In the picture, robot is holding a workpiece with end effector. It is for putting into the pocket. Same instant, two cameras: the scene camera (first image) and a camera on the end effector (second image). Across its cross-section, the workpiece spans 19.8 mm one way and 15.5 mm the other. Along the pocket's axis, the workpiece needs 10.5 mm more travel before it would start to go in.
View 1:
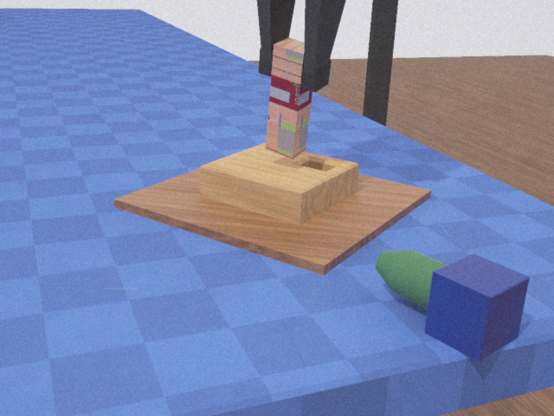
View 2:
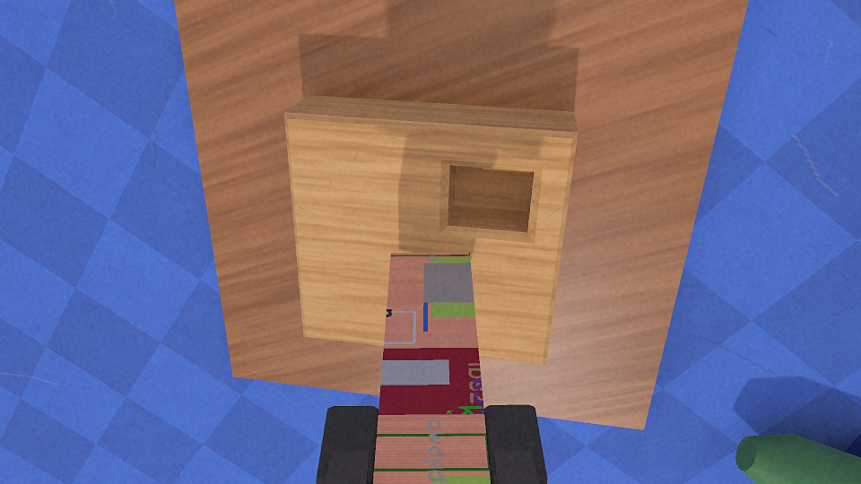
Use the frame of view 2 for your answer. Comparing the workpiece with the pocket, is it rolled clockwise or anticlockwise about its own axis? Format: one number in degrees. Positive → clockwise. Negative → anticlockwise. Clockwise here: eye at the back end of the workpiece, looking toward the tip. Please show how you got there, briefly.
Across its tip, its midline runs from (392, 276) to (468, 275)
Matched to the pocket, that would run from (392, 275) to (468, 276)
So it's rolled about 1° anticlockwise
Final answer: -1

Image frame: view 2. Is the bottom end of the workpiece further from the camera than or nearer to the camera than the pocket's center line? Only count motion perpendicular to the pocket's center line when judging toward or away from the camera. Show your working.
View 2: tip at (430, 275), pocket at (488, 202)
View 1: tip at (285, 149), pocket at (317, 163)
Let g be the gap along the axis, d the offset away from view 2's camera, and s the offset to the right in view 2
s ≈ -9.6 mm
In view 2 it looks 21.5 mm out along the axis: 0.39 g + 0.92 d + 0.07 s = 21.5
In view 1 it looks 7.4 mm out along the axis: 0.96 g - 0.23 d - 0.19 s = 7.4
Solving: g = 10.5 mm, d = 19.6 mm
Final answer: Further

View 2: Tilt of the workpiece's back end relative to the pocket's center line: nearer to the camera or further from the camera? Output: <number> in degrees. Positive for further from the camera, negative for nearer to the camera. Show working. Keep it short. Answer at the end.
Tip at (430, 275)
50 mm back along its center line: (431, 442)
If it were straight, that would be at (387, 408)
The difference has a component of 26.4 px further from the camera
At about 3.89 px/mm, that's 26.4 / 3.89 = 6.8 mm
Its back end leans asin(6.8 / 50) = 8° that way, so its tip points nearer to the camera
Final answer: 8

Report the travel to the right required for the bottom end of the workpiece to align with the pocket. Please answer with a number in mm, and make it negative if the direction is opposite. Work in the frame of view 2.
9.6
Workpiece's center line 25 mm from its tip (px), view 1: (289, 113)
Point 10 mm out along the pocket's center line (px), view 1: (317, 148)
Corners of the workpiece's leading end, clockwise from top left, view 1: (265, 149), (279, 140), (305, 150), (292, 160)
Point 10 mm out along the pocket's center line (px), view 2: (485, 218)
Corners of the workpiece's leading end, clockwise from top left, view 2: (390, 252), (469, 252), (467, 298), (393, 298)
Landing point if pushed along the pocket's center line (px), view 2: (436, 257)
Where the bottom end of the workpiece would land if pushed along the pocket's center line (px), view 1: (284, 165)
